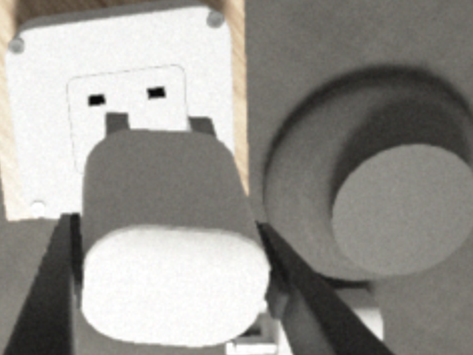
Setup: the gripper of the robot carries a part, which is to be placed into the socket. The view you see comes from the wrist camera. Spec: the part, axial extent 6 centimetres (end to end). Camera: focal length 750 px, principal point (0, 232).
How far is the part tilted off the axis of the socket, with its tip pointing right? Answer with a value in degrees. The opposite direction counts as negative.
+1
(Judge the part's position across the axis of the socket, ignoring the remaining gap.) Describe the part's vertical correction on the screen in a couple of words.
Move it down
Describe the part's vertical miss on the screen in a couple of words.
Too far up
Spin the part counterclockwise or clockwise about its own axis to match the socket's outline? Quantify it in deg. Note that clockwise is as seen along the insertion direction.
Counterclockwise, 10°
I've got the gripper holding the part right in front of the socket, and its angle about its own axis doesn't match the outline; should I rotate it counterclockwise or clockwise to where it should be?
Rotate it 10° counterclockwise.
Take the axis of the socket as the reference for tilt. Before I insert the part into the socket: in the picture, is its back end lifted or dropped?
Dropped
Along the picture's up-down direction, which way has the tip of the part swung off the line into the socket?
Upward
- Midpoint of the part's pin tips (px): (152, 150)
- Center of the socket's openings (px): (128, 121)
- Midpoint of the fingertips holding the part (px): (161, 227)
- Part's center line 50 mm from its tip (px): (168, 260)
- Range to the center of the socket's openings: 28.9 cm
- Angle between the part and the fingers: 4°
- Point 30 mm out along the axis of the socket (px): (134, 142)
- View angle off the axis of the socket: 14°
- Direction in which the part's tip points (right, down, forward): [0.09, -0.58, 0.81]
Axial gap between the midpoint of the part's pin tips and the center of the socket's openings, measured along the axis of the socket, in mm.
Unclear from nearly end-on: probably 64 to 94 mm. A look from the side would settle it.
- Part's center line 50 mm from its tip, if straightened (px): (175, 214)
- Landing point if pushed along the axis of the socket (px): (131, 94)
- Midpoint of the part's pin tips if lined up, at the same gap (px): (147, 185)
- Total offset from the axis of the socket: 10.1 mm
